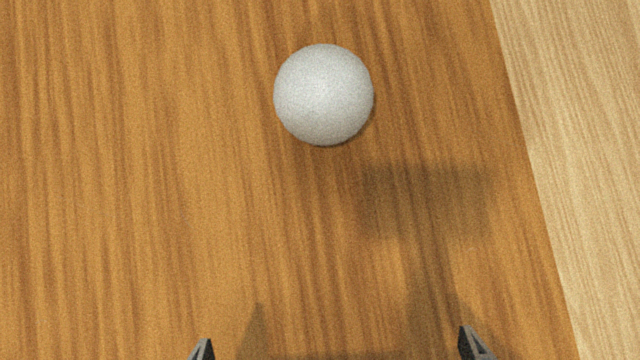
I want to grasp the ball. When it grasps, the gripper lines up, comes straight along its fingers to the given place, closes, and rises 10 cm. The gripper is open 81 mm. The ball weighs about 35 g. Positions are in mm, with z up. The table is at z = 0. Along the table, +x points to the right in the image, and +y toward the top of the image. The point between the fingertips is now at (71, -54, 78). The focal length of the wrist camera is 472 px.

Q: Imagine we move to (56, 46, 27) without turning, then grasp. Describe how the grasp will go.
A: It's held firmly, and lifts cleanly.
